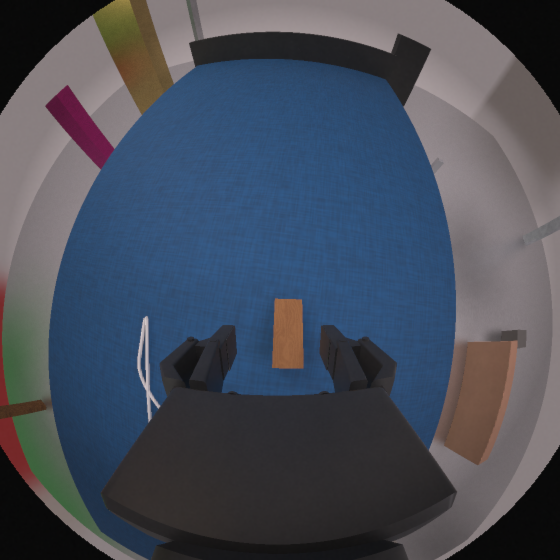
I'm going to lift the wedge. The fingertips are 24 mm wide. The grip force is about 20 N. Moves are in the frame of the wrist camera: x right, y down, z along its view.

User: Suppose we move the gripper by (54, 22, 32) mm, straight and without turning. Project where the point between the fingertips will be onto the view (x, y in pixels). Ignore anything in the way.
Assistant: (335, 350)

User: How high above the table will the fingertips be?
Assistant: 48 mm

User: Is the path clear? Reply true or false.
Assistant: true

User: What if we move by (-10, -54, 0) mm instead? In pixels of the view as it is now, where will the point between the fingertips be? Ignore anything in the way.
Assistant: (264, 269)

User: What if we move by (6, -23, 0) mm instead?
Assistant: (286, 311)
